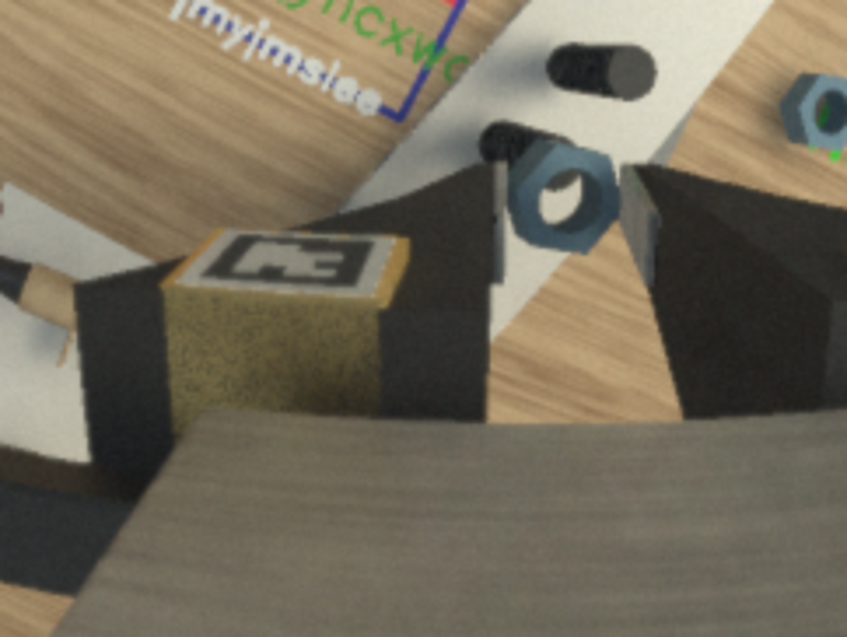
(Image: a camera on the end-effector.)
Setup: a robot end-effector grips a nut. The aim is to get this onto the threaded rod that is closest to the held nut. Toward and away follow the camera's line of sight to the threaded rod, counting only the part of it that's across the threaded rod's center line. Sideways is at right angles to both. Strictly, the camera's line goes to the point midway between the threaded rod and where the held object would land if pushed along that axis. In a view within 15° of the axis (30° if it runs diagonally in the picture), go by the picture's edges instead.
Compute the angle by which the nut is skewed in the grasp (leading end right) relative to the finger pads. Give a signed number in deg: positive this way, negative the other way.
-18
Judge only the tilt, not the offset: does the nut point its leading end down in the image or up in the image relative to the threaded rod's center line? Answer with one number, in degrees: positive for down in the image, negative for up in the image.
-1
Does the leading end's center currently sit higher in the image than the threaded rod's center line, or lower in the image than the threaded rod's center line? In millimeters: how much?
5.4 mm lower
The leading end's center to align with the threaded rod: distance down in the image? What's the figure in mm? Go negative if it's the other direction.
-5.4
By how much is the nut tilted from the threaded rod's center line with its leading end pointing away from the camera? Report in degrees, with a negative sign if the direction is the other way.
-1
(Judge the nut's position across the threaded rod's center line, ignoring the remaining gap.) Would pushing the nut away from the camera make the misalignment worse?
No
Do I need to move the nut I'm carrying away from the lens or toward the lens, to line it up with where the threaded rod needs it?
I need to move it away from the lens.
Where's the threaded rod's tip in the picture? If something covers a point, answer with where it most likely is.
(556, 163)
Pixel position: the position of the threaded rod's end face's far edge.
(580, 173)
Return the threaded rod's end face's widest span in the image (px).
57
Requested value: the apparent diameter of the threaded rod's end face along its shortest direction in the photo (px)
53
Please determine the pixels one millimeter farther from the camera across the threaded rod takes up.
4.6
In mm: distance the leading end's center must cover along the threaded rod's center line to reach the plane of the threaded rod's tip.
7.7 mm
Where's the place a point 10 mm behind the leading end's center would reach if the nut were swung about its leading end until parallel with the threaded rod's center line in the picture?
(570, 199)
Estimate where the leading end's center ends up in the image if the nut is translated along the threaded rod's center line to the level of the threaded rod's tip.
(538, 185)
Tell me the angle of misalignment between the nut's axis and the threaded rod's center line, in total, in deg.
2
